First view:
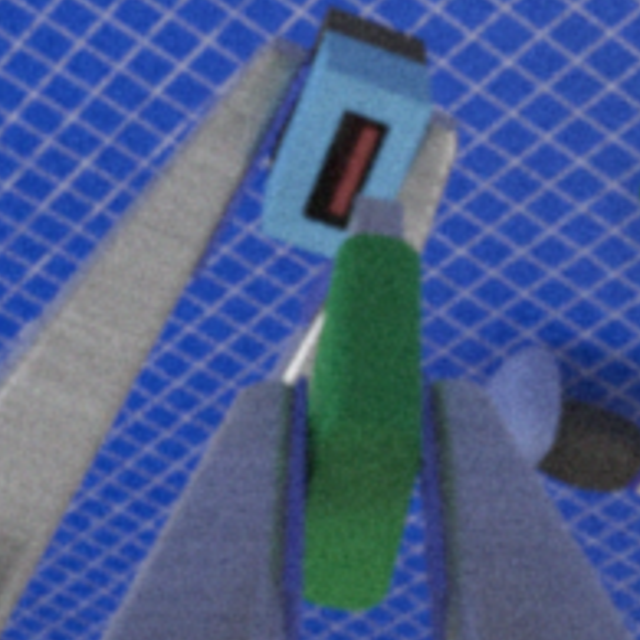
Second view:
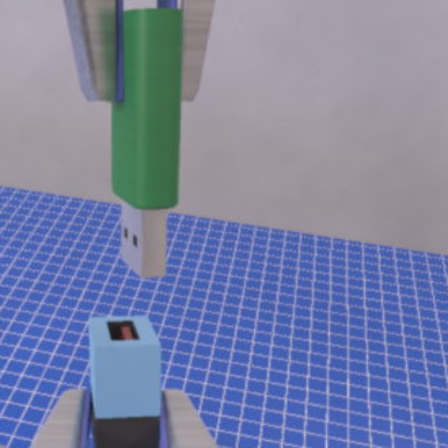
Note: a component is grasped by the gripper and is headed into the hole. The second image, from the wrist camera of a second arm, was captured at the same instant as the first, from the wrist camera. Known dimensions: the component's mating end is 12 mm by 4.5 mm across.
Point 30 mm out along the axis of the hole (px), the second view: [120, 160]
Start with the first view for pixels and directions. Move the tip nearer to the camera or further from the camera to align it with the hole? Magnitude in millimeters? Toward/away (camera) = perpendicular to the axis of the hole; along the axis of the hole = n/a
3.6 mm nearer
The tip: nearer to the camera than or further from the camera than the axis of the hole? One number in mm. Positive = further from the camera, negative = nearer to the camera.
+3.6
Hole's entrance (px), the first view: [345, 171]
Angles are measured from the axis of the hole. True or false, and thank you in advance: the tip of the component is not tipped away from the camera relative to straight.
True
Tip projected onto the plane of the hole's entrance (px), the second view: [142, 333]
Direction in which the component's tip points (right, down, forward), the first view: [0.05, -0.48, 0.88]
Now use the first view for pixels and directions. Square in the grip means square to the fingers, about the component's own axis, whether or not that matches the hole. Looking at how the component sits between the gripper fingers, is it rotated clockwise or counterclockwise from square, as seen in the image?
Clockwise
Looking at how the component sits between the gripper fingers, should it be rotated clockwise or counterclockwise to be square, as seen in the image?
Counterclockwise
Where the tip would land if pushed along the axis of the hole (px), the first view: [368, 204]
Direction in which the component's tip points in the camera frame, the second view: [0.00, 0.93, 0.37]
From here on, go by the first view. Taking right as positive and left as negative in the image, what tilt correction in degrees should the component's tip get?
-2°
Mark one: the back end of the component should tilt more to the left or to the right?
right
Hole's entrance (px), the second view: [122, 330]
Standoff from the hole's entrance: 11.9 mm
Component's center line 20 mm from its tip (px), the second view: [144, 150]
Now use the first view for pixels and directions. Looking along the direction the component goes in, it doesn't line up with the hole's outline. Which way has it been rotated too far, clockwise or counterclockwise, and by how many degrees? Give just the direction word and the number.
counterclockwise 11
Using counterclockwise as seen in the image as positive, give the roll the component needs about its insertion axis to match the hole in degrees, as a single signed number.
-11
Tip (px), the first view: [369, 252]
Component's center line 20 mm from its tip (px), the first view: [363, 366]
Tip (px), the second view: [142, 268]
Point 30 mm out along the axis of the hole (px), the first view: [343, 300]
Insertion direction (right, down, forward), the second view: [0.01, 0.96, 0.28]
